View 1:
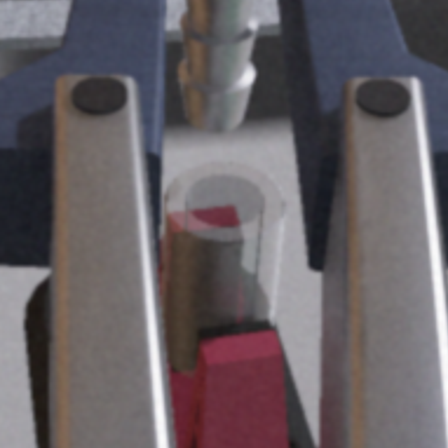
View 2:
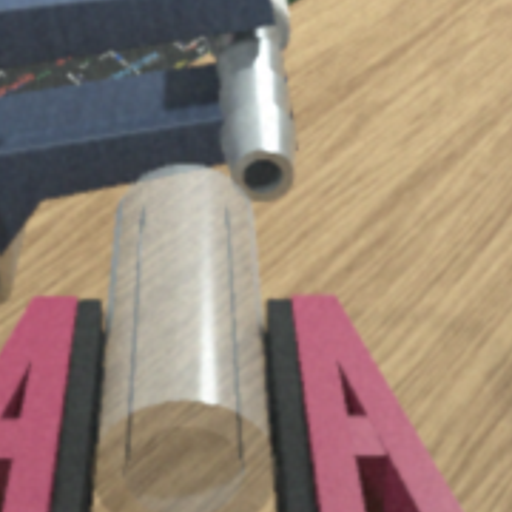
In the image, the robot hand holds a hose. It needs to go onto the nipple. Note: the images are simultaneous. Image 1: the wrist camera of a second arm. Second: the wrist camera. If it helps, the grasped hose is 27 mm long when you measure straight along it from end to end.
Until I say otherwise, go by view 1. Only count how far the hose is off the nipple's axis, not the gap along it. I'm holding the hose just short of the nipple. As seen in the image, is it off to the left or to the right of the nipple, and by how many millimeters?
To the right, 1.9 mm
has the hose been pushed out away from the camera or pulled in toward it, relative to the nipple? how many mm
pulled in toward the camera, 8.8 mm
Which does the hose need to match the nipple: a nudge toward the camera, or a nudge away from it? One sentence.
It needs a nudge away from the camera.
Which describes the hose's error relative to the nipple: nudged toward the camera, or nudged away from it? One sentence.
It's nudged toward the camera.
